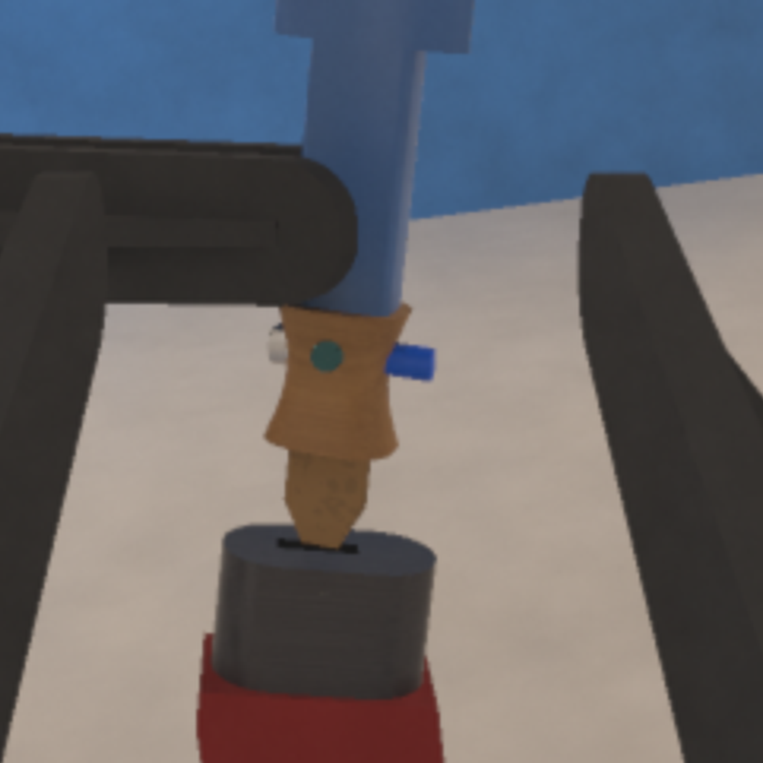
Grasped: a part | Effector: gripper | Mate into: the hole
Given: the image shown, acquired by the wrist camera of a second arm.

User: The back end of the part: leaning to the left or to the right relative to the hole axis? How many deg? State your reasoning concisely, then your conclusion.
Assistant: Leading end at (321, 543)
50 mm back along its center line: (359, 151)
If it were straight, that would be at (362, 151)
The difference has a component of 2.5 px to the left
At about 8.25 px/mm, that's 2.5 / 8.25 = 0.3 mm
Its back end leans asin(0.3 / 50) = 0° that way
Answer: 0 degrees

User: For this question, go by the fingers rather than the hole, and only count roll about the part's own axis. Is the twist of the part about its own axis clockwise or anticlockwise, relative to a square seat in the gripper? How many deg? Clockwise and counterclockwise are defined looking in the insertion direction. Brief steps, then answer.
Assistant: Across its leading end, its midline runs from (303, 540) to (339, 547)
Square in the fingers, that would run from (304, 539) to (337, 548)
So it's rolled about 11° anticlockwise
Answer: 11 degrees anticlockwise

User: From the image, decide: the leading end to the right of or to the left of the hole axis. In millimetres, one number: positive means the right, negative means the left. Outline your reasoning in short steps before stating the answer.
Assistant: Leading end at (321, 543), hole at (317, 546)
Gap along the axis ≈ 1.8 mm
Pushed straight in, it lands at (319, 557)
Its miss has a component of 3.4 px to the right
Scale that way ≈ 7.85 px/mm
Offset = 3.4 / 7.85 = 0.4 mm
Answer: 0.4

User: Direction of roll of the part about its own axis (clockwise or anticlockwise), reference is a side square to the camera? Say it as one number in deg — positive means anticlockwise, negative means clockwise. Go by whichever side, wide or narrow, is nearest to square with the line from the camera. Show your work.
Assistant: Across its leading end, its midline runs from (303, 540) to (339, 547)
Square to the camera, that would run from (302, 541) to (339, 545)
So it's rolled about 14° clockwise
Answer: -14

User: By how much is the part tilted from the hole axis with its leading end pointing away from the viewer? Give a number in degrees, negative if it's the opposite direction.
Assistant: 0

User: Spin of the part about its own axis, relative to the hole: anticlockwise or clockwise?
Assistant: Clockwise
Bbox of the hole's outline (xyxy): [276, 538, 359, 554]
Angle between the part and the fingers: 98 degrees
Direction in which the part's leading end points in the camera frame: [-0.10, 0.98, 0.16]
